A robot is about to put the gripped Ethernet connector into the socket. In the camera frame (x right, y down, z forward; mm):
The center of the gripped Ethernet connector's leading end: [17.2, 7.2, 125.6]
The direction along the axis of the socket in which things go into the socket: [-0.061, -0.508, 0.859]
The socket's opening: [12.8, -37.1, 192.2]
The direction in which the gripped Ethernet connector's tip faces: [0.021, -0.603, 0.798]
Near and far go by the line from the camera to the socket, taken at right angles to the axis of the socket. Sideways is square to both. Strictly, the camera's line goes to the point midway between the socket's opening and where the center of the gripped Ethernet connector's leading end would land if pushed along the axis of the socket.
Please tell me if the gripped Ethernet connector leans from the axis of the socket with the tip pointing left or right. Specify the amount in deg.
right, 7°

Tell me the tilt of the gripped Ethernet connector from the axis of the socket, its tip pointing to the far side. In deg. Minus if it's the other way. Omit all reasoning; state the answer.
-5

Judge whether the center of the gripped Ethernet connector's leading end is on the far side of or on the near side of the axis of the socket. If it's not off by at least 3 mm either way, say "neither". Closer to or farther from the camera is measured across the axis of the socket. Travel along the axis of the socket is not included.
far side

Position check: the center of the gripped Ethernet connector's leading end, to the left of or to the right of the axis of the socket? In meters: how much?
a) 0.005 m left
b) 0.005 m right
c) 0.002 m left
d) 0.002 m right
c
